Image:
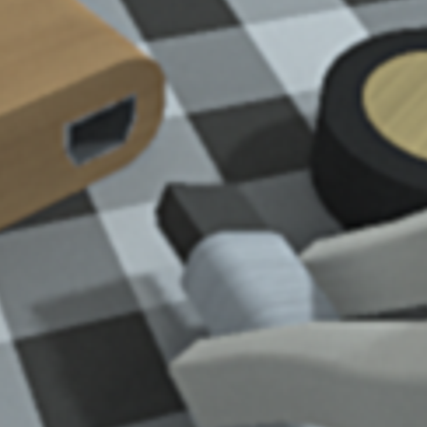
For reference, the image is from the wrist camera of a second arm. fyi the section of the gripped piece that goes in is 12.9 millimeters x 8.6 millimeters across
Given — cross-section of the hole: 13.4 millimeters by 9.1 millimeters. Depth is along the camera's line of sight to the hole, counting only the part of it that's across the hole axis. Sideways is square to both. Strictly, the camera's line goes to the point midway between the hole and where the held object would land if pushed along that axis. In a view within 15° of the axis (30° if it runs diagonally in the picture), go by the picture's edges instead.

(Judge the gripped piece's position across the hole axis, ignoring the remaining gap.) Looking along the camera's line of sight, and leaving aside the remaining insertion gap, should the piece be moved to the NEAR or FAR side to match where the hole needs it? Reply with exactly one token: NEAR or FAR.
FAR
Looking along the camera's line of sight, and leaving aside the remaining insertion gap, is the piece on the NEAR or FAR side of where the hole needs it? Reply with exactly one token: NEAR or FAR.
NEAR
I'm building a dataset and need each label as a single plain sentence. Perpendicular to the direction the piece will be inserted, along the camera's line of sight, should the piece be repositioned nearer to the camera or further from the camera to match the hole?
It should be repositioned further from the camera.
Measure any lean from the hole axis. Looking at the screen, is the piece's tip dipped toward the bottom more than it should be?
No
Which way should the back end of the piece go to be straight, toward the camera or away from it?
Away from the camera, by 7°.
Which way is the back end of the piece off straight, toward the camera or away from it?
Toward the camera, by 7°.
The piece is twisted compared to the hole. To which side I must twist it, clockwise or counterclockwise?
Counterclockwise
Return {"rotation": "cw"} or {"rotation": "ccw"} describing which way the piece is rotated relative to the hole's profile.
{"rotation": "cw"}
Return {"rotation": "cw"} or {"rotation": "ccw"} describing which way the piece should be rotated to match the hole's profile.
{"rotation": "ccw"}
